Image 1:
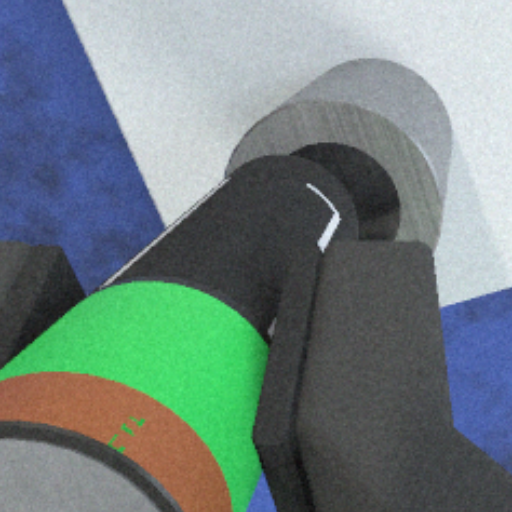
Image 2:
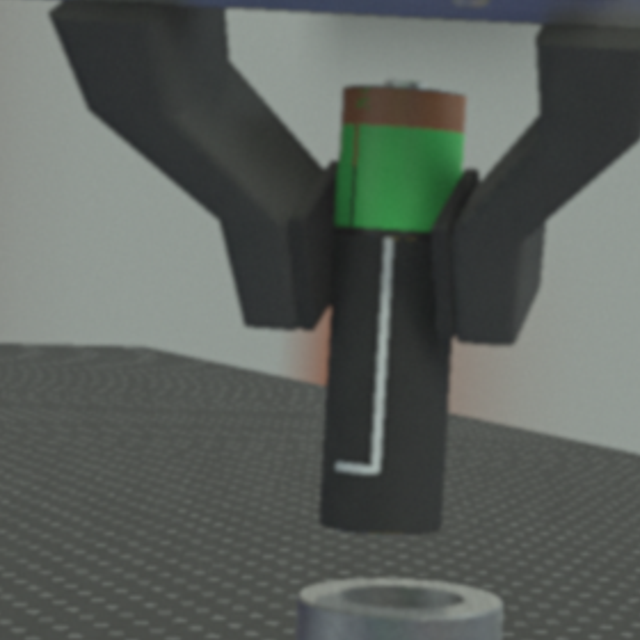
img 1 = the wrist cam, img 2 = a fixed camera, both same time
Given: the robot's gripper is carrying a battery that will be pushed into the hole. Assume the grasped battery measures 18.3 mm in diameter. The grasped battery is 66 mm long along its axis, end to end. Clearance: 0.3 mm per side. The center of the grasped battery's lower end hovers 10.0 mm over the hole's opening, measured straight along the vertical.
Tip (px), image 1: (286, 225)
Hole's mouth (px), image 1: (331, 210)
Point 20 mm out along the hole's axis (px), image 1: (304, 258)
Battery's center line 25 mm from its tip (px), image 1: (232, 299)
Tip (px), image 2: (380, 527)
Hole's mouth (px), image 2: (401, 596)
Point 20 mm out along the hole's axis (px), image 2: (408, 463)
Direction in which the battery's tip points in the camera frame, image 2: [-0.07, 1.00, 0.06]
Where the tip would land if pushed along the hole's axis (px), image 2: (376, 593)
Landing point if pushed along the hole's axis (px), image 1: (301, 204)
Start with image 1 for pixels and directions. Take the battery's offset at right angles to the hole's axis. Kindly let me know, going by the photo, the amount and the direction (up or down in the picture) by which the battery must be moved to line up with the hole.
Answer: Down, 0.9 mm
